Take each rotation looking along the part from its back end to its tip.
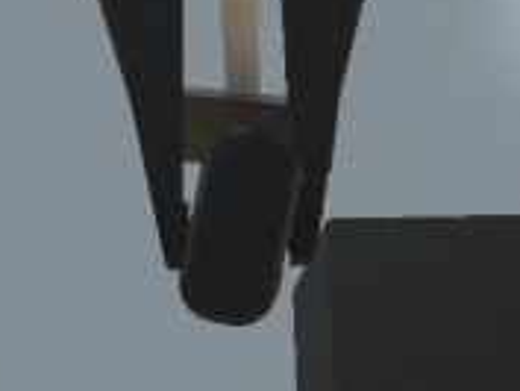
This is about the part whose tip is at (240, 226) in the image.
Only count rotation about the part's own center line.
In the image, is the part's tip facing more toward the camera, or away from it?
toward

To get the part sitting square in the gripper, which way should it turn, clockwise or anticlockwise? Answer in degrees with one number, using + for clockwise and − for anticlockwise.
13.5

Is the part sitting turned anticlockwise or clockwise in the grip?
anticlockwise
